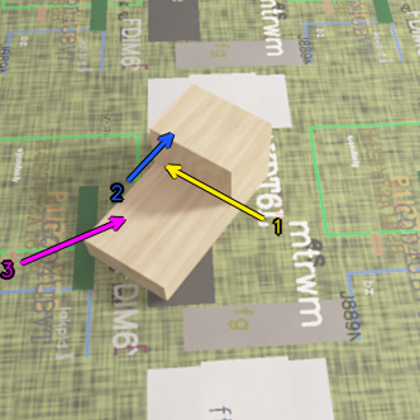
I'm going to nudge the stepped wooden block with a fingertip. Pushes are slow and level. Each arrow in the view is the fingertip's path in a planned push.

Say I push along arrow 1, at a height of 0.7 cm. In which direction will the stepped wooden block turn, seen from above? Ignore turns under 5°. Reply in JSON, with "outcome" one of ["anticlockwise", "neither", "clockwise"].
{"outcome": "anticlockwise"}
